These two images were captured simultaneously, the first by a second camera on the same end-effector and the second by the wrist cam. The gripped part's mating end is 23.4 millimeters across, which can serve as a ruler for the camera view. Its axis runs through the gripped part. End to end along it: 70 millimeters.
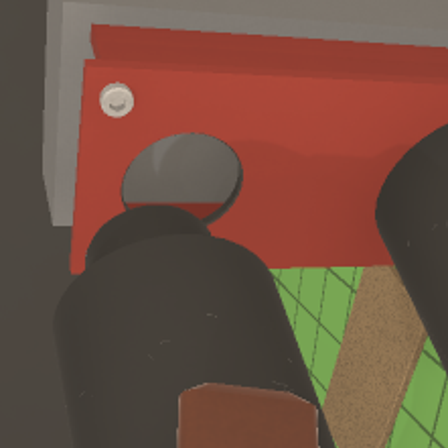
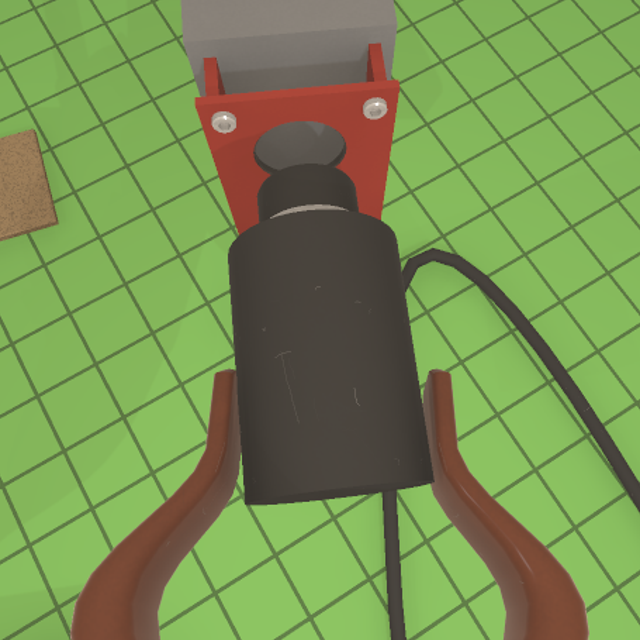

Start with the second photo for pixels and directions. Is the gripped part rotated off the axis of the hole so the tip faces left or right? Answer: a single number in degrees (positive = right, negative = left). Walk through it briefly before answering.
Tip at (306,192)
50 mm back along its center line: (329,398)
If it were straight, that would be at (329,398)
The difference has a component of 0.0 px right
At about 4.68 px/mm, that's 0.0 / 4.68 = 0.0 mm
Its tail end leans asin(0.0 / 50) = 0° that way
Final answer: 0
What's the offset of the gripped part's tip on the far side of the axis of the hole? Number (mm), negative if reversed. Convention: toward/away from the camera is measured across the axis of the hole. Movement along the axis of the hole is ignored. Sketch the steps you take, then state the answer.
The second photo: tip at (306,192), hole at (300,152)
The first photo: tip at (149,253), hole at (182,186)
Let g be the gap along the axis, d the offset away from the second photo's camera, and s the offset to the right in the second photo
s ≈ 0.4 mm
In the second photo it looks 8.8 mm out along the axis: 0.81 g + 0.58 d = 8.8
In the first photo it looks -9.4 mm across the axis (right is positive): 0.92 d + 0.39 s = -9.4
Solving: g = 18.3 mm, d = -10.4 mm
Final answer: -10.4
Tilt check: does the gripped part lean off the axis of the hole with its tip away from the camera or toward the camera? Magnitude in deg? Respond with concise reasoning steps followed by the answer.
Tip at (306,192)
50 mm back along its center line: (329,398)
If it were straight, that would be at (329,398)
The difference has a component of 0.0 px away from the camera
At about 0.99 px/mm, that's 0.0 / 0.99 = 0.0 mm
Its tail end leans asin(0.0 / 50) = 0° that way
Final answer: 0°
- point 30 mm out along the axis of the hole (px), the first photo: (218,300)
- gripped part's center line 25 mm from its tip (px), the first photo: (178,361)
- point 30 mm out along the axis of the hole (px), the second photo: (312,257)
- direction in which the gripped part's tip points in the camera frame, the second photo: [-0.12, -0.96, 0.26]
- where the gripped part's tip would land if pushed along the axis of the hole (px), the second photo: (298,126)
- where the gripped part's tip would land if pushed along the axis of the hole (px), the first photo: (130,185)
